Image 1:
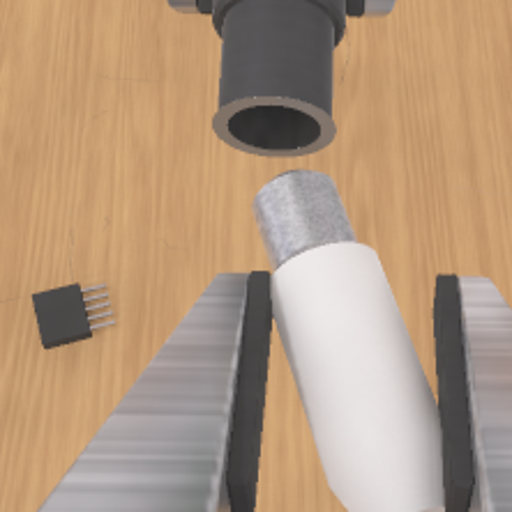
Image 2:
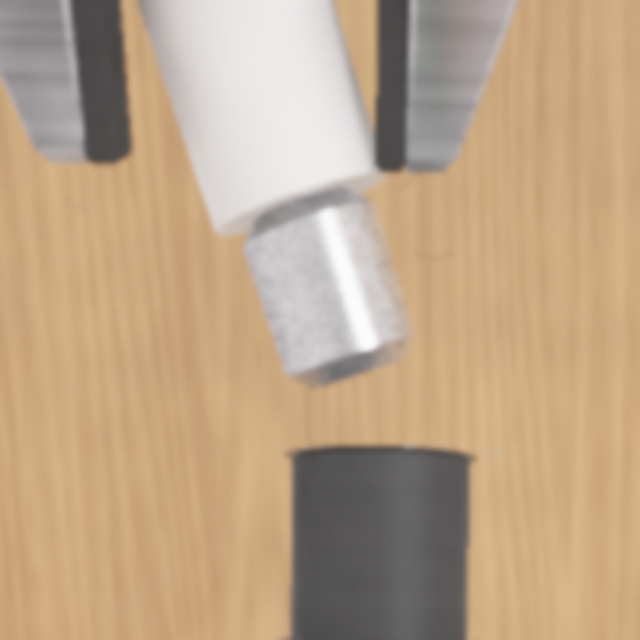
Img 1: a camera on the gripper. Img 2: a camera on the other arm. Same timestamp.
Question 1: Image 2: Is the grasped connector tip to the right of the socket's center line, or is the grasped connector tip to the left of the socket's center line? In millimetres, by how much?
Left, 2.1 mm

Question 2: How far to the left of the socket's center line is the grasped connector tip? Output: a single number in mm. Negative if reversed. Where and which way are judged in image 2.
2.1

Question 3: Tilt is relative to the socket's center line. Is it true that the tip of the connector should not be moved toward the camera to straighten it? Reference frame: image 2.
No

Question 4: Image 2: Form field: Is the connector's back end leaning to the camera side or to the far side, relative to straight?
The back end leans 10° to the camera side.

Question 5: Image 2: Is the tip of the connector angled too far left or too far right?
Too far right

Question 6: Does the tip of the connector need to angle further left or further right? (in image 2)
Further left

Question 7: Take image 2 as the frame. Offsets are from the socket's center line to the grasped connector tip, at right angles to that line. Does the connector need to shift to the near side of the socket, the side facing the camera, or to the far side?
near

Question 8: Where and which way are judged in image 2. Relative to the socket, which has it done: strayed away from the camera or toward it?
away

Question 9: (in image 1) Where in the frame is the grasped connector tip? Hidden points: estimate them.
(290, 188)

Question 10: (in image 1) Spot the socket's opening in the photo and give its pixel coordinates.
(274, 128)

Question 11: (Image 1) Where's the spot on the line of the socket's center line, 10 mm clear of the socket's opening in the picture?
(271, 199)

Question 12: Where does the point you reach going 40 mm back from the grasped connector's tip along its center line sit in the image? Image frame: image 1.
(392, 468)

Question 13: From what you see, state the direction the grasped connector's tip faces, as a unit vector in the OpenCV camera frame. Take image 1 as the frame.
[-0.32, -0.84, 0.44]

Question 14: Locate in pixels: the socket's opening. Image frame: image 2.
(381, 457)

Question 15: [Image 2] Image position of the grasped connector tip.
(356, 375)

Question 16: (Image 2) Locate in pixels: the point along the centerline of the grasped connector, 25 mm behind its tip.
(254, 60)

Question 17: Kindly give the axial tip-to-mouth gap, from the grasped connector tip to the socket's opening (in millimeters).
7.1 mm

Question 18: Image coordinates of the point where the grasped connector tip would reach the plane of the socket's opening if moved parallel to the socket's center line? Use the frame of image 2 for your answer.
(356, 461)

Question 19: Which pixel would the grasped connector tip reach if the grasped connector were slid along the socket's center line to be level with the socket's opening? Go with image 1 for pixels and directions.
(292, 140)

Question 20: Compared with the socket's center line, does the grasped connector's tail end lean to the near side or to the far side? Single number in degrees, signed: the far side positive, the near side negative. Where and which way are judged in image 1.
-12

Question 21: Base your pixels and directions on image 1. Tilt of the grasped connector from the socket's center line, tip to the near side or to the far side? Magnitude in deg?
Far side, 12 degrees
